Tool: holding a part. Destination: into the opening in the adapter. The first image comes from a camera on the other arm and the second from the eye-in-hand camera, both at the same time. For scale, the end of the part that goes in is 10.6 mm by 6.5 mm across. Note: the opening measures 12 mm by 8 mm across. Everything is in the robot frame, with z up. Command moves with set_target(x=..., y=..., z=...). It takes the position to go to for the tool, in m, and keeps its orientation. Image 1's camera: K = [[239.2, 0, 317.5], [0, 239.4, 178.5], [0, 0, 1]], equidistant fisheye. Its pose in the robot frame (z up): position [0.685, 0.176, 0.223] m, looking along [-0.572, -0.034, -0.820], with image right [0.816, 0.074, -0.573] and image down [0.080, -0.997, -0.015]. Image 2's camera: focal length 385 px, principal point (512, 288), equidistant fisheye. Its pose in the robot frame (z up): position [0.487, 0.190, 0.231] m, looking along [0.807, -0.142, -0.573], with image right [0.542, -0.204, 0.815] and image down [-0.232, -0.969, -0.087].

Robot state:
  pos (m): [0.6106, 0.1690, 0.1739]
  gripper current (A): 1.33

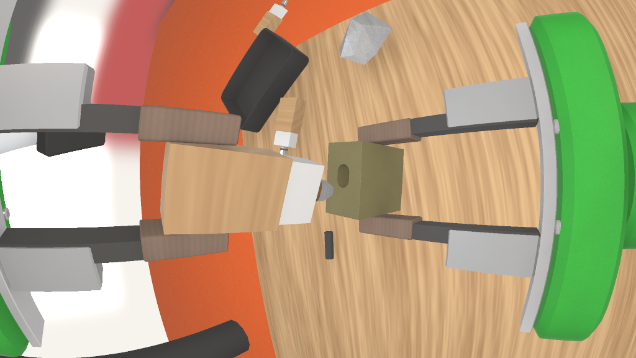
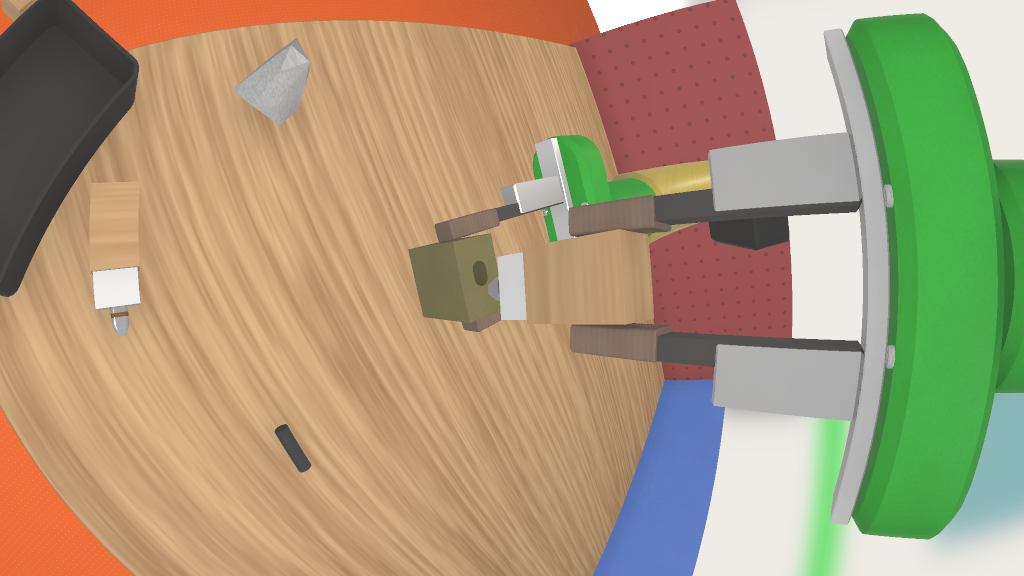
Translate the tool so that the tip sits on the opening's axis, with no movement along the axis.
set_target(x=0.6118, y=0.1766, z=0.1745)
